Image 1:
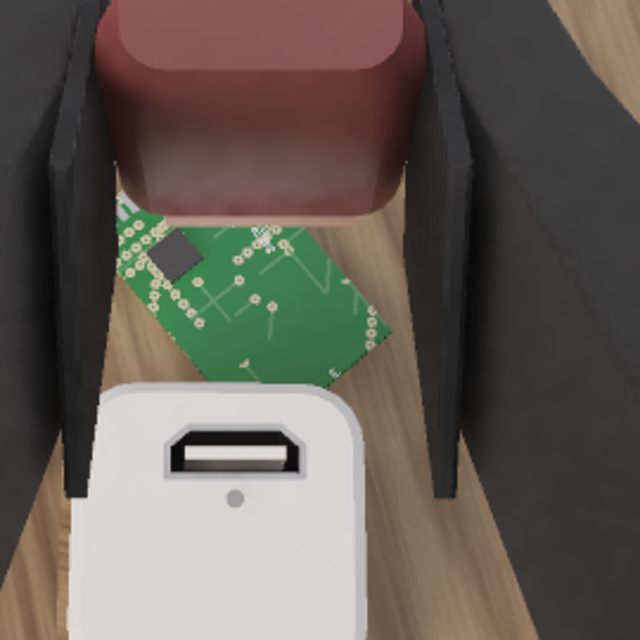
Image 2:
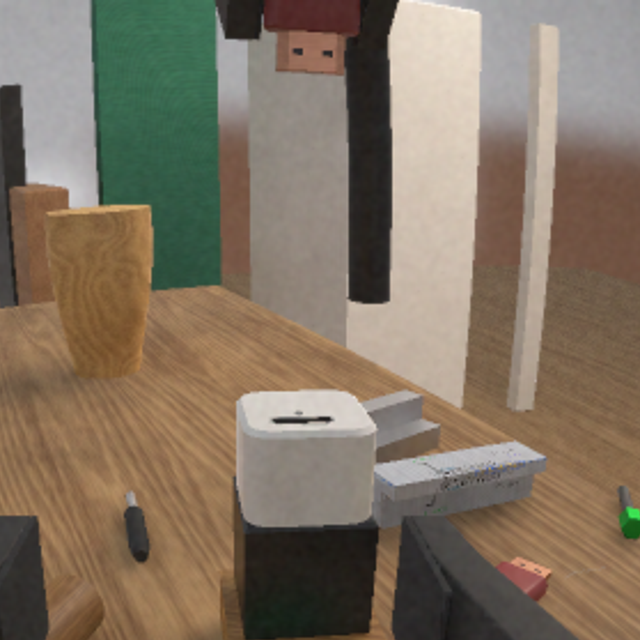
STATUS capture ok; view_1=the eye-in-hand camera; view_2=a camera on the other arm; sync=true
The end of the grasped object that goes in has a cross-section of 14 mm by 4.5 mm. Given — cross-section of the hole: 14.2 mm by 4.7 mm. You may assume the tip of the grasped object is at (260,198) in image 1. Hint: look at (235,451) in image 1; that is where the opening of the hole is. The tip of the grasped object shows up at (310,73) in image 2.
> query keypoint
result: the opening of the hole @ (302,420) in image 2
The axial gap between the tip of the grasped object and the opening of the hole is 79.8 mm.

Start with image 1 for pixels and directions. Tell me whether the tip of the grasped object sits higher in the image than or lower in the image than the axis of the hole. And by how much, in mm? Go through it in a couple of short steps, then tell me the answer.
Lower end at (260,198), hole at (235,451)
Gap along the axis ≈ 79.8 mm
Pushed straight in, it lands at (233,400)
Its miss has a component of 51.5 px toward the top of the picture
Scale that way ≈ 9.05 px/mm
Offset = 51.5 / 9.05 = 5.7 mm
=> higher, 5.7 mm

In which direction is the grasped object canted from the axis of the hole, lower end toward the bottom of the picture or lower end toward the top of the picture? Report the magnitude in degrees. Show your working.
Lower end at (260,198)
30 mm back along its center line: (260,57)
If it were straight, that would be at (279,57)
The difference has a component of 0.2 px toward the top of the picture
At about 15.66 px/mm, that's 0.2 / 15.66 = 0.0 mm
Its tail end leans asin(0.0 / 30) = 0° that way
=> 0 degrees

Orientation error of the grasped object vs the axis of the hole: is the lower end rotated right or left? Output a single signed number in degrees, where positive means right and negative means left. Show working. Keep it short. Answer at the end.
Lower end at (260,198)
30 mm back along its center line: (260,57)
If it were straight, that would be at (279,57)
The difference has a component of 18.9 px left
At about 16.68 px/mm, that's 18.9 / 16.68 = 1.1 mm
Its tail end leans asin(1.1 / 30) = 2° that way, so its lower end points right
=> 2
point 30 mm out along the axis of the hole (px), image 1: (243,400)
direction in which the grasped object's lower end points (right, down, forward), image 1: [0.00, 0.35, 0.94]
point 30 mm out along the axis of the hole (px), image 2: (304,296)
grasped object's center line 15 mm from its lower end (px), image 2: (312,5)
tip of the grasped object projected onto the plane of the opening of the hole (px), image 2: (307,429)
